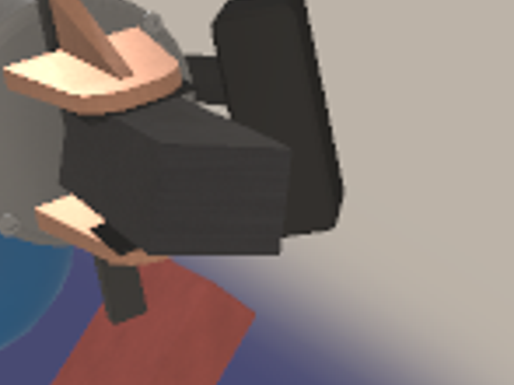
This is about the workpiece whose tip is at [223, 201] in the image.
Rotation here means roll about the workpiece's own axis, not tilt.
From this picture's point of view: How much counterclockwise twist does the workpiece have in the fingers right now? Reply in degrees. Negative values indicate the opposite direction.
-20
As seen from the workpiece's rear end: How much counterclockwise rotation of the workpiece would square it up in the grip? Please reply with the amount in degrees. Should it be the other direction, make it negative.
-20
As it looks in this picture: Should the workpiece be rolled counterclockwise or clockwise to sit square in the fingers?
Counterclockwise
